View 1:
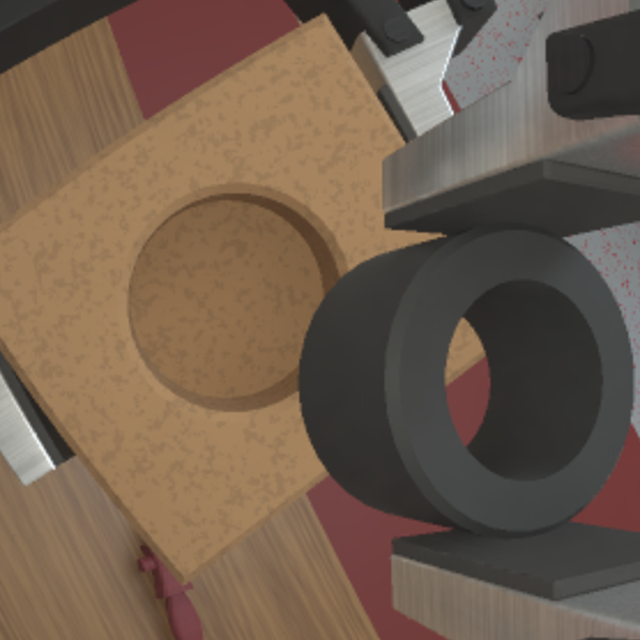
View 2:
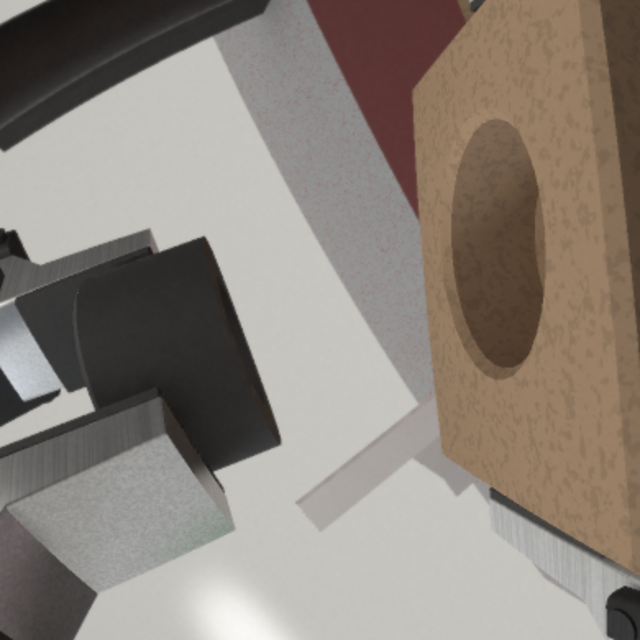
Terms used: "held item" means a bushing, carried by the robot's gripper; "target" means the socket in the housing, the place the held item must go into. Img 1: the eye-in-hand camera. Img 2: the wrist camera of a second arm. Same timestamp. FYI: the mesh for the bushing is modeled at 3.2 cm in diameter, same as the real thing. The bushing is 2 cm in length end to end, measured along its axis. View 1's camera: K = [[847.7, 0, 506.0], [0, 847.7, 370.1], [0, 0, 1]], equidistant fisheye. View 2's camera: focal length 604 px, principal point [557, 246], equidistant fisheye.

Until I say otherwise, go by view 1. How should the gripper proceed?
Swing the bushing's back end 14° left and 7° down in the image, pivoting on its leading end. Shift the bushing 18 mm left and 9 mm up in the image. Then push it straight in.
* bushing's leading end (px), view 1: [421, 382]
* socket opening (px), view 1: [237, 303]
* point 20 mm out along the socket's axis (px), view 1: [252, 309]
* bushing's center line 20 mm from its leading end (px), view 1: [528, 380]
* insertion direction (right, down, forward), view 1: [-0.40, -0.11, 0.91]
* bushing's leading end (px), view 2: [240, 341]
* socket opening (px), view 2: [482, 244]
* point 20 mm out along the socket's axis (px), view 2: [331, 252]
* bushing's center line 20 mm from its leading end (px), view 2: [121, 386]
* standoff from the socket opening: 33 mm
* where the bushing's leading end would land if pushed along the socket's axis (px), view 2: [448, 322]
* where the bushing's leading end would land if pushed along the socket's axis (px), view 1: [356, 355]
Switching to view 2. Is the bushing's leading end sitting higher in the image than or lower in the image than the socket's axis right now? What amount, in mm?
lower, 11 mm
